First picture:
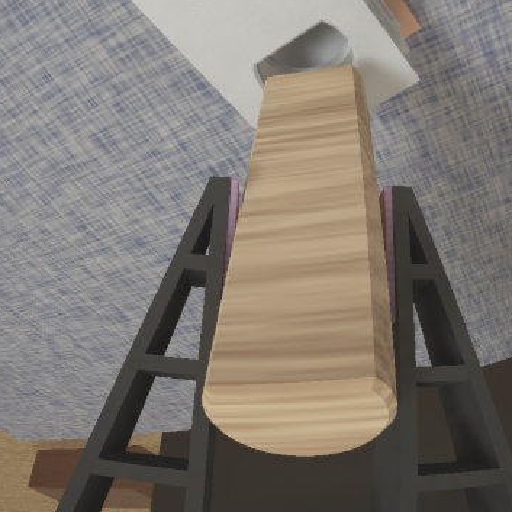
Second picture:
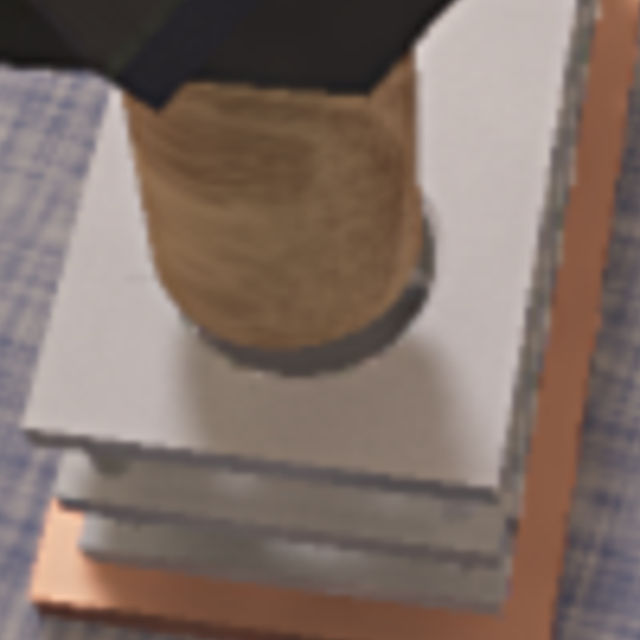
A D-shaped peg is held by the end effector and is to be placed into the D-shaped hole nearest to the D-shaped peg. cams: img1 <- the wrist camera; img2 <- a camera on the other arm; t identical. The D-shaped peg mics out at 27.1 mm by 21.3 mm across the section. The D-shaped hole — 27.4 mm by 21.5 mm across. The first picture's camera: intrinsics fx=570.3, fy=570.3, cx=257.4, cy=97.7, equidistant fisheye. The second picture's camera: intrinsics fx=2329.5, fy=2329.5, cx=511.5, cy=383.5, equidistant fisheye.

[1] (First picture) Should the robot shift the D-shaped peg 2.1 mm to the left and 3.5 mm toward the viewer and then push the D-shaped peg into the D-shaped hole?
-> No. Swing the D-shaped peg's tail end 3° to the right and 6° away from the viewer, pivoting on its tip. Twist it 25° anticlockwise, as seen from its tail end. Then make that move, and slide it straight in.
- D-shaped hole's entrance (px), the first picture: (305, 65)
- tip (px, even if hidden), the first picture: (314, 94)
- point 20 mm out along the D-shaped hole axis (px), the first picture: (307, 106)
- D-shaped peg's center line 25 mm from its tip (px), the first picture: (312, 146)
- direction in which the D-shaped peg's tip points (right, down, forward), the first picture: [0.10, -0.48, 0.87]
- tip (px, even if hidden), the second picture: (286, 242)
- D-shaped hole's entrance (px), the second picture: (304, 256)
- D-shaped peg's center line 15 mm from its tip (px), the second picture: (276, 148)
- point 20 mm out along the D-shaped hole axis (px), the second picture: (285, 152)
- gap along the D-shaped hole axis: 9.7 mm
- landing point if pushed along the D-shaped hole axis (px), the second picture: (296, 289)
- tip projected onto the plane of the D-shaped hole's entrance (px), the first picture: (313, 75)
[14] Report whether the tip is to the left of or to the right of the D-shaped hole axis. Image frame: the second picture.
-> left
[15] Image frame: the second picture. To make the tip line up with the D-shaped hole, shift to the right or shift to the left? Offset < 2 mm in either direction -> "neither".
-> neither
